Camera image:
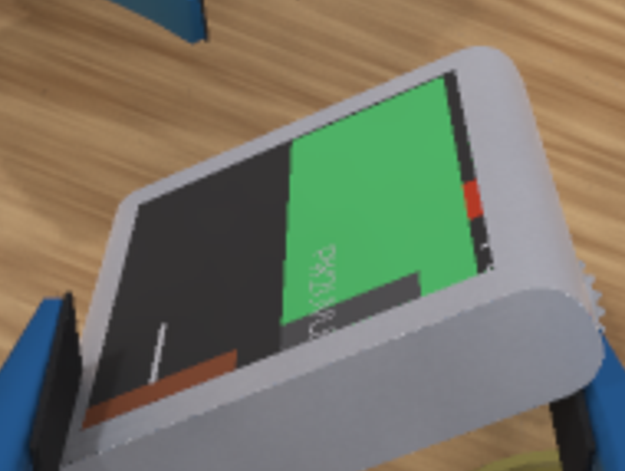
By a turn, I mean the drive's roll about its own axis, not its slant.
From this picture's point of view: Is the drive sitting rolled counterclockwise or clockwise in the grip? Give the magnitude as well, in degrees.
26 degrees counterclockwise
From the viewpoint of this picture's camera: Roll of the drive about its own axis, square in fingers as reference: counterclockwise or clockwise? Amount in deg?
26 degrees counterclockwise
